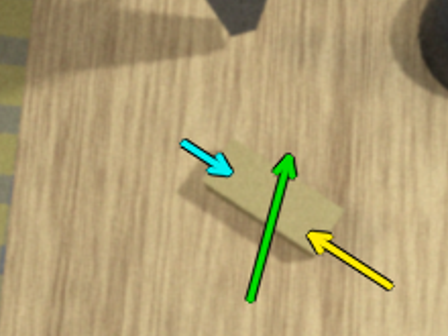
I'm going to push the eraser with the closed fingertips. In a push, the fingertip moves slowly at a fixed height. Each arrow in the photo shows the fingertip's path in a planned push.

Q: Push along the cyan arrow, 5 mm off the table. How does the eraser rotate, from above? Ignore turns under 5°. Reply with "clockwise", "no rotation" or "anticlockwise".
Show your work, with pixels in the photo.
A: The push goes from (184, 143) to (228, 172).
In the photo, it goes mostly right.
The center of mass is at (273, 199).
The push's line passes through the center of mass.
Pushing right, through the center of mass, slides it with almost no turn.
Answer: no rotation
